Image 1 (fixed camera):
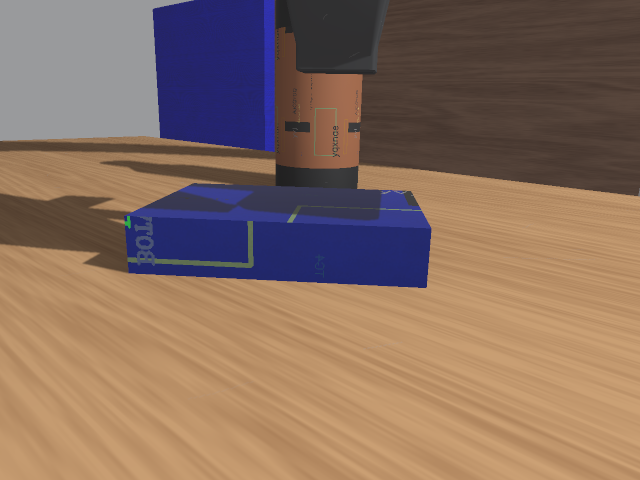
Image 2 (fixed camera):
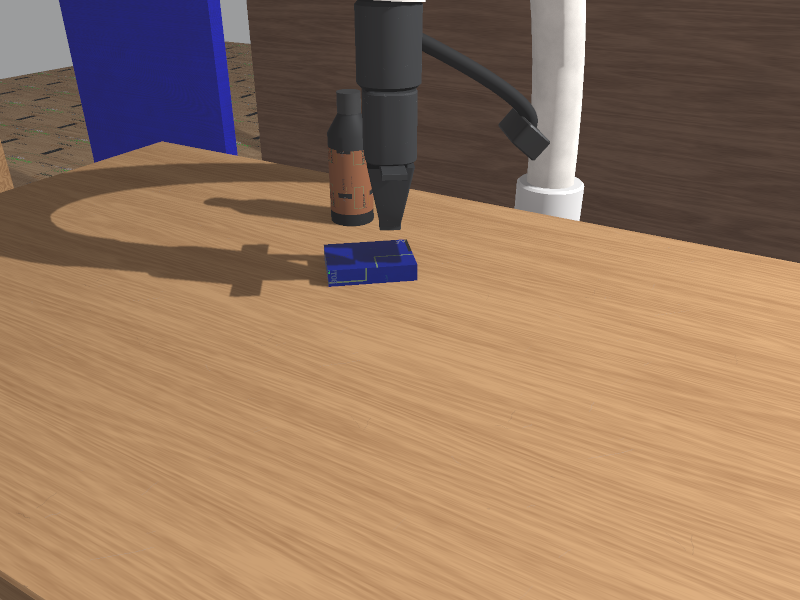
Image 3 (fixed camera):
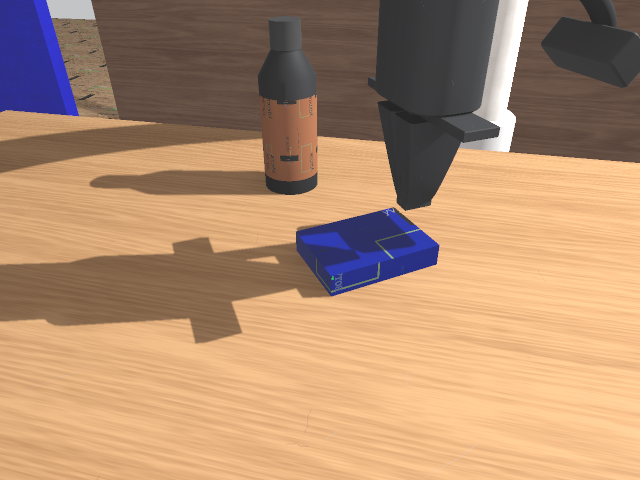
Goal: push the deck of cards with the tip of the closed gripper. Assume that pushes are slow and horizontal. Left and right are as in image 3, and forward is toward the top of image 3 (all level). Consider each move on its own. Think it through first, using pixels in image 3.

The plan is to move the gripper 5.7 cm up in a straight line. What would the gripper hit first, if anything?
Path of the gripper's tip: (413, 204) to (422, 125)
Height above the table: 6.1 cm to 11.8 cm
Nothing is in the way.
Answer: Nothing

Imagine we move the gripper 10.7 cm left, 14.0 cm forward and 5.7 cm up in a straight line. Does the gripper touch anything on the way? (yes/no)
Path of the gripper's tip: (413, 204) to (271, 70)
Height above the table: 6.1 cm to 11.7 cm
After 16.3 cm, a finger hits the bottle at (289, 21).
Answer: yes

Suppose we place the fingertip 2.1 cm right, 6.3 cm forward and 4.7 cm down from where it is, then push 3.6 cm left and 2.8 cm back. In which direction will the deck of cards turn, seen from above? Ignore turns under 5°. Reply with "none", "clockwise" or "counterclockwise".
Center of mass: (365, 247)
Path: (420, 216) to (382, 234)
Looking along the push, its line passes 0.1 cm right of the center of mass.
That leaves almost no lever to turn it.
Answer: none

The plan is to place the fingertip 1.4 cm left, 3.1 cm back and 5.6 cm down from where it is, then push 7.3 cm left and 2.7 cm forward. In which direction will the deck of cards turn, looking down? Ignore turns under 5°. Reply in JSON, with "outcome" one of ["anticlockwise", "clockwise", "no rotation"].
Center of mass: (365, 247)
Path: (392, 295) to (290, 273)
Looking along the push, its line passes 4.5 cm left of the center of mass.
Pushing on the left turns it clockwise.
Answer: {"outcome": "clockwise"}

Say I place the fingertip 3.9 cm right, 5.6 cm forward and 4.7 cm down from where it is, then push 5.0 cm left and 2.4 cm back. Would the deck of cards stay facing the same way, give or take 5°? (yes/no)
Center of mass: (365, 247)
Path: (443, 220) to (387, 236)
The line of the push goes through the center of mass.
That leaves almost no lever to turn it.
Answer: yes

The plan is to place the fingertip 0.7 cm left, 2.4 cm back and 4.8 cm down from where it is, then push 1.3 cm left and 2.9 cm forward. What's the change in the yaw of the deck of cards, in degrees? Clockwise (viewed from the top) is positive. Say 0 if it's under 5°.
Center of mass: (365, 247)
Path: (402, 280) to (379, 256)
The line of the push goes through the center of mass.
That leaves almost no lever to turn it.
Answer: 0
